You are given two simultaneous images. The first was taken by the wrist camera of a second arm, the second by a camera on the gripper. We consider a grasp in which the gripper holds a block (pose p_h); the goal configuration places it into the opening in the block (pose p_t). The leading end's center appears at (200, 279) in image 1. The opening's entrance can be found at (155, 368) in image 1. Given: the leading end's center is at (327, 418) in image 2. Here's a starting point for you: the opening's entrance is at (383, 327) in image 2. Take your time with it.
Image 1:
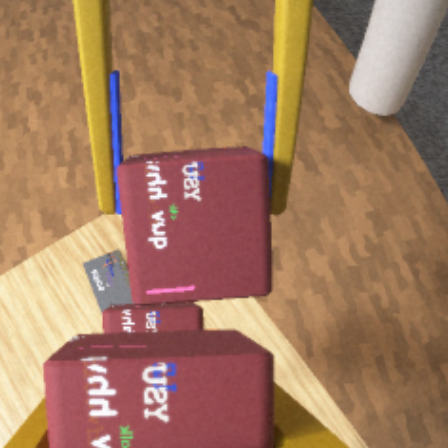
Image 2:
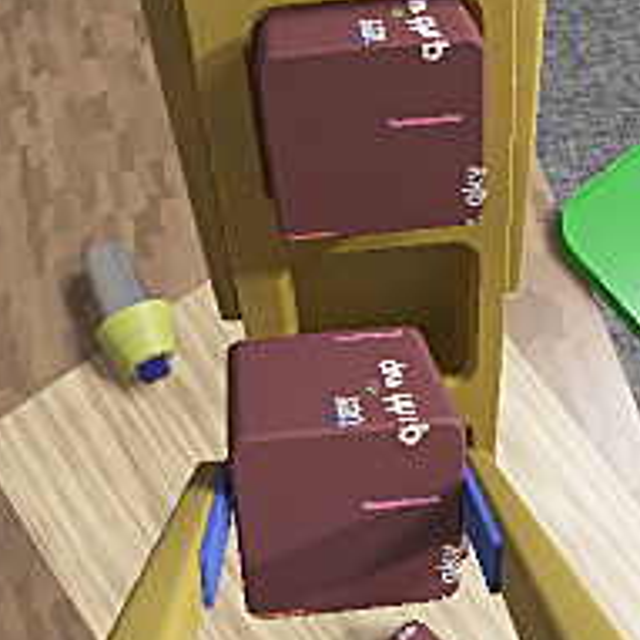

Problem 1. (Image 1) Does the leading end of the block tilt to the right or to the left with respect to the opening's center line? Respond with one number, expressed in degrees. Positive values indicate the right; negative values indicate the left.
3

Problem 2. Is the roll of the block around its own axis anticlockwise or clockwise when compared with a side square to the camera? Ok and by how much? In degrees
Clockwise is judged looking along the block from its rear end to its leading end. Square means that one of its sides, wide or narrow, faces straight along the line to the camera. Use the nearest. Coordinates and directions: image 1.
1° anticlockwise

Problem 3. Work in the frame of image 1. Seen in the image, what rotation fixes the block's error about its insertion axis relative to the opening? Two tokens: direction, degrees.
anticlockwise 4

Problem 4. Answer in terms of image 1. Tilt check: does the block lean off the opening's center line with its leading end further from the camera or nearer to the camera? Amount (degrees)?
17° further

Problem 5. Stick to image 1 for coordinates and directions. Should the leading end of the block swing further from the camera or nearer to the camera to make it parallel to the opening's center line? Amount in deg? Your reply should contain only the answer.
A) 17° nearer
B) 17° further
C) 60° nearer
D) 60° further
A
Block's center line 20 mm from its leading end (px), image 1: (195, 219)
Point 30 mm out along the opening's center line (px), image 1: (152, 276)
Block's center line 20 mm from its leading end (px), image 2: (338, 467)
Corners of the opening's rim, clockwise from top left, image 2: (284, 265), (472, 246), (469, 380), (304, 398)
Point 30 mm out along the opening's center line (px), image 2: (398, 417)
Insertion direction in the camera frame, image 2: [-0.06, -0.68, 0.73]
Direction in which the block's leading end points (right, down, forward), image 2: [-0.10, -0.43, 0.90]
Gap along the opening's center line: 28.7 mm
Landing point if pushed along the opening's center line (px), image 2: (320, 331)
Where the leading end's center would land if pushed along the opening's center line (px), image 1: (202, 366)
